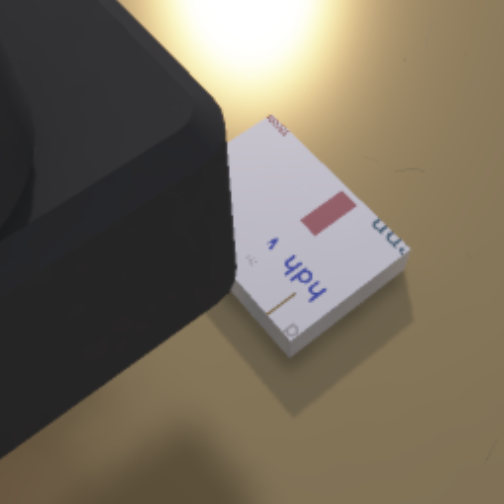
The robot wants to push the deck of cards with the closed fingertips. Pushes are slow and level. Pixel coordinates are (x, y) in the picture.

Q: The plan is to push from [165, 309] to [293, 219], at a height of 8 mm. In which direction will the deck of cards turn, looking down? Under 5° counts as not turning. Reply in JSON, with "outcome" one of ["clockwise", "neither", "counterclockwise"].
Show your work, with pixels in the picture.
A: In the picture, it goes mostly right.
The center of mass is at [280, 229].
The push's line passes through the center of mass.
Pushing right, through the center of mass, slides it with almost no turn.
Answer: {"outcome": "neither"}
